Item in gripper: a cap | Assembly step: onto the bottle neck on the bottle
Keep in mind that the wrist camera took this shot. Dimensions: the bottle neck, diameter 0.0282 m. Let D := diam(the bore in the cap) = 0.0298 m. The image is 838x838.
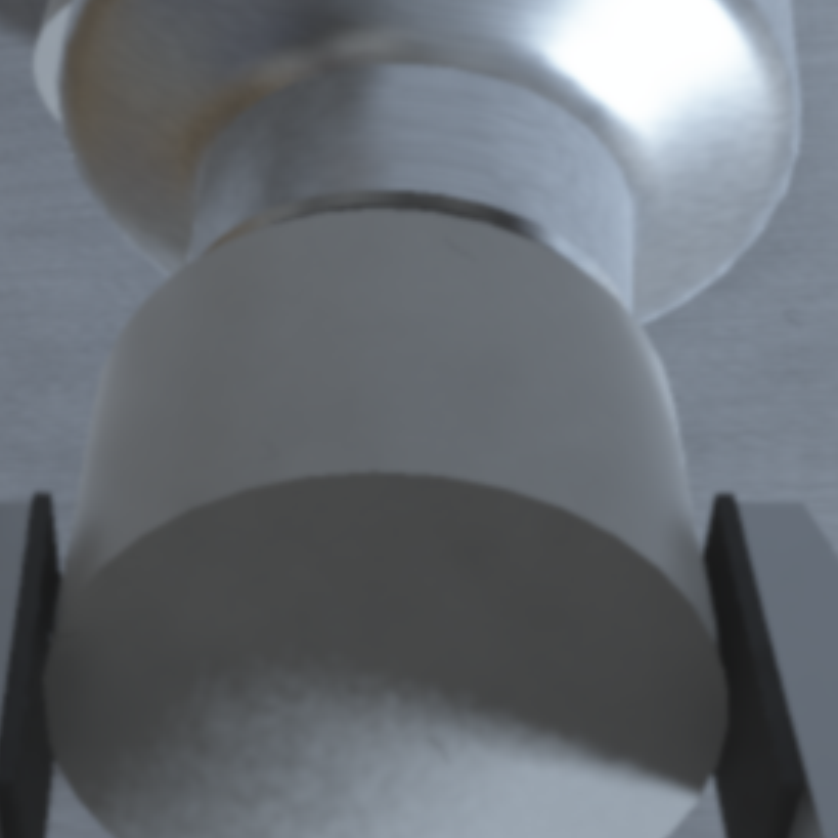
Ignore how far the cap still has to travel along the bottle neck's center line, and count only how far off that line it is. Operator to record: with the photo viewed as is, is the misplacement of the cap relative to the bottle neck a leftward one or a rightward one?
Leftward
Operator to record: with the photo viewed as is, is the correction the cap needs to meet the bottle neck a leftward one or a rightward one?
Rightward
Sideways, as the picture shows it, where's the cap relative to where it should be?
Too far left
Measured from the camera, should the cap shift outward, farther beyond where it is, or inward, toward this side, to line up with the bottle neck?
Outward
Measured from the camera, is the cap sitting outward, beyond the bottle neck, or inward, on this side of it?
Inward
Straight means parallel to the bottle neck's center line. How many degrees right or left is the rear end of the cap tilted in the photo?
4° right.
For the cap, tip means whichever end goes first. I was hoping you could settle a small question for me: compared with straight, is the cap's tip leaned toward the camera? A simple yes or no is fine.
No
